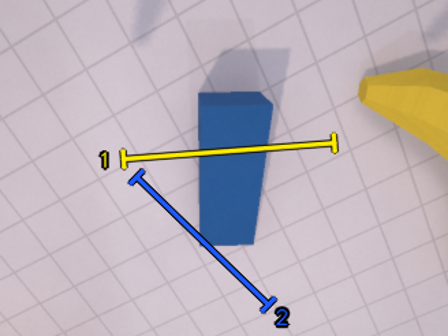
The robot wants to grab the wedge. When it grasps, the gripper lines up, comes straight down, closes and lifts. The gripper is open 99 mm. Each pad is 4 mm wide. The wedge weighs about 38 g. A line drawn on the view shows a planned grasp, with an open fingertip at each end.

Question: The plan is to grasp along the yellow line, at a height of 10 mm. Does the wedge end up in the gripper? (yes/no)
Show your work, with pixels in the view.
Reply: Open fingertips: (123, 159) and (334, 143)
Way in: clear.
The fingers overlap it by 15 mm from their tips.
Width at the pads: 28 mm
Once gripped, the pads press on it head-on.
Weight: about 38 g
Center of mass: (230, 158), 3 mm horizontally from the middle of where it's gripped
The pads can hold that.
Answer: yes
